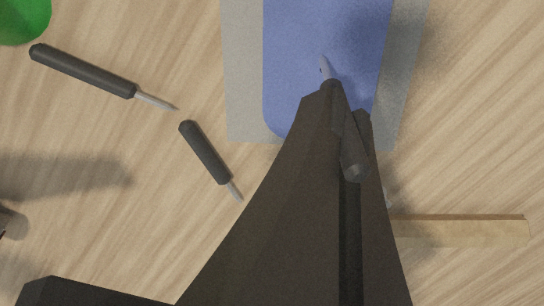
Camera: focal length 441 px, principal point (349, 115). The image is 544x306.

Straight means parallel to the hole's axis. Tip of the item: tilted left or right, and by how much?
Left by 10°

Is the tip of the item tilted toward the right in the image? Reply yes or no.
no

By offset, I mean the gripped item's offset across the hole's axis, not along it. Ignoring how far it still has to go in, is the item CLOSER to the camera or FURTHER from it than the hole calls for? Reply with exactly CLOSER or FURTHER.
CLOSER

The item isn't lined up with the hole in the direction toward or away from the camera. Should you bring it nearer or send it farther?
Farther

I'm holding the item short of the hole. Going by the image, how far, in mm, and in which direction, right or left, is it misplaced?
1.4 mm, left

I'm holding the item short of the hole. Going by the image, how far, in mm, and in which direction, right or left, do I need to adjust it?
1.4 mm, right

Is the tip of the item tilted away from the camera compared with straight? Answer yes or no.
no

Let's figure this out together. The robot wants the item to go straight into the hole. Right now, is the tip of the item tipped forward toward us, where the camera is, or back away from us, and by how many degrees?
Forward toward us, 4 degrees.
